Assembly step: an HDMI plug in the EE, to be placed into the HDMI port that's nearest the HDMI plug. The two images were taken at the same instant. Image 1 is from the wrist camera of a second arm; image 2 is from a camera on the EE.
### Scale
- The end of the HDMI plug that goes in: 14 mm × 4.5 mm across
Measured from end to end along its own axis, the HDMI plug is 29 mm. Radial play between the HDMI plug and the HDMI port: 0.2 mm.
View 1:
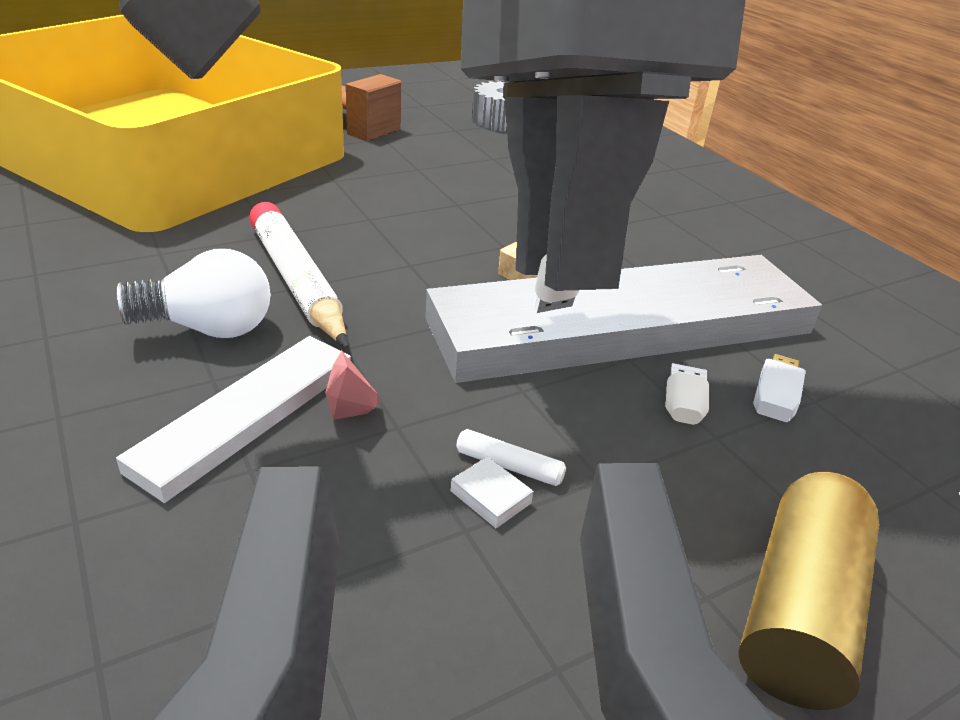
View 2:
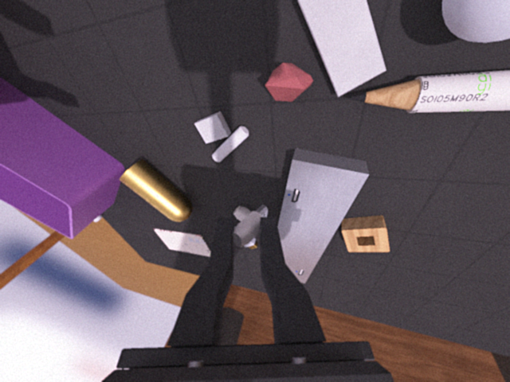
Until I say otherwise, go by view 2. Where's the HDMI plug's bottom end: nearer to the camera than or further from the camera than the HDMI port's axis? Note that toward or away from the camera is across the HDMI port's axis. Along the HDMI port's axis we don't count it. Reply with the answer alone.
Further

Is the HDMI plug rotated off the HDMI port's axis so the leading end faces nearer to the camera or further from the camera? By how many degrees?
Further, 5°

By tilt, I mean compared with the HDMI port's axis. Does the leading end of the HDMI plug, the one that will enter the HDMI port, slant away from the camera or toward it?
away

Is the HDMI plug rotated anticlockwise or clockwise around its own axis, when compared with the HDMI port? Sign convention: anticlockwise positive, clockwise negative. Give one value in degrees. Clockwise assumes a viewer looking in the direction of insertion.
1

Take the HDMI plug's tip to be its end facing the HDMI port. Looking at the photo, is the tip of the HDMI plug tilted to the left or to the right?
To the right.

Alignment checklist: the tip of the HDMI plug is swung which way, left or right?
right
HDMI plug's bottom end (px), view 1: (552,305)
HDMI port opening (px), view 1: (525,330)
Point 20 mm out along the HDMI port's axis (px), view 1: (531,287)
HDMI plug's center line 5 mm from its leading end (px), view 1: (554,297)
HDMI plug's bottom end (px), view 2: (264,213)
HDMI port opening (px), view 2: (295,196)
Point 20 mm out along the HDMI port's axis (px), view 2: (292,215)
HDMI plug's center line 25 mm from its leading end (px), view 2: (241,235)
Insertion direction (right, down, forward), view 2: [0.29, -0.65, 0.70]
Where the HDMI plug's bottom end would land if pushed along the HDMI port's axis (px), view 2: (271,191)
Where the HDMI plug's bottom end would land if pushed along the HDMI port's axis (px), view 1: (544,356)
